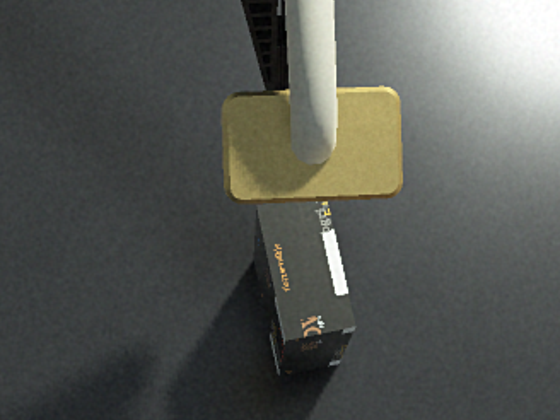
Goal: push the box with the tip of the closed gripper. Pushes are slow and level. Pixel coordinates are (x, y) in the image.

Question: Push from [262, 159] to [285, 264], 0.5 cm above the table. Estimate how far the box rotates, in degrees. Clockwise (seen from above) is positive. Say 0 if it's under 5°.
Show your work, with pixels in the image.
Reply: In the image, it goes mostly down.
The center of mass is at [300, 289]. Projected to the push's height, it's at [296, 309].
The push's line passes through the center of mass.
Pushing down, through the center of mass, slides it with almost no turn.
Answer: 0
